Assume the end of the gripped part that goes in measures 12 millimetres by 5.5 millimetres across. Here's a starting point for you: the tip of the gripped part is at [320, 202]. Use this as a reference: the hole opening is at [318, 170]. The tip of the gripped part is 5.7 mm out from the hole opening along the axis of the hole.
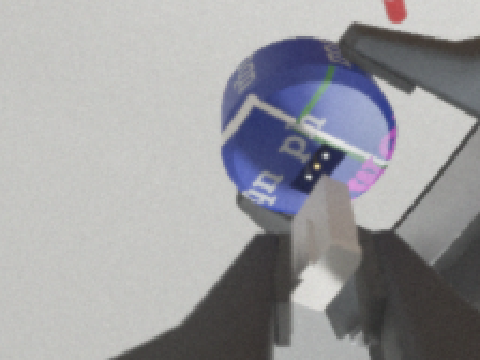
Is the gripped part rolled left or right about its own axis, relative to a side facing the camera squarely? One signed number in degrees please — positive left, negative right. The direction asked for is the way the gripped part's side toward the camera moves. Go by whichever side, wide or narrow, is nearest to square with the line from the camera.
-33

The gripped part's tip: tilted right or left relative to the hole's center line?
right

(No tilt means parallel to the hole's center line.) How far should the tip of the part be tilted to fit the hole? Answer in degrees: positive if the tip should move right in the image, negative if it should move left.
-5°

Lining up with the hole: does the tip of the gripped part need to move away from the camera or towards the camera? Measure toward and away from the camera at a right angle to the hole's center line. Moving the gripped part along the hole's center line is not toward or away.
towards

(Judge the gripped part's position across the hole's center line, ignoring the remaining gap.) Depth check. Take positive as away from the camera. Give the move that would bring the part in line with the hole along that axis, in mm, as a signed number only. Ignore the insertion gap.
-3.7

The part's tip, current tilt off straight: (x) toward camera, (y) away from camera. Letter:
y

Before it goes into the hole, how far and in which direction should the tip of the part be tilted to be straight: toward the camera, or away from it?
7° toward the camera

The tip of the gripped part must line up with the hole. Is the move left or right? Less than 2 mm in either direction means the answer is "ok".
ok

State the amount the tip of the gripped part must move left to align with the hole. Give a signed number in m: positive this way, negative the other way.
-0.0013

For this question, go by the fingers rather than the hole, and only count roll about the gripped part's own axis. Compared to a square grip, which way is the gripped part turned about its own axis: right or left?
right
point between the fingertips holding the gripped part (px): [324, 254]
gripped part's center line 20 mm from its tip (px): [325, 263]
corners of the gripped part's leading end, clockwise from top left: [323, 173], [348, 184], [317, 228], [293, 218]
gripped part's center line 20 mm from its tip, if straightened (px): [339, 271]
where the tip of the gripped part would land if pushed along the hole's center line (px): [315, 185]
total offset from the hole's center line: 0.0039 m
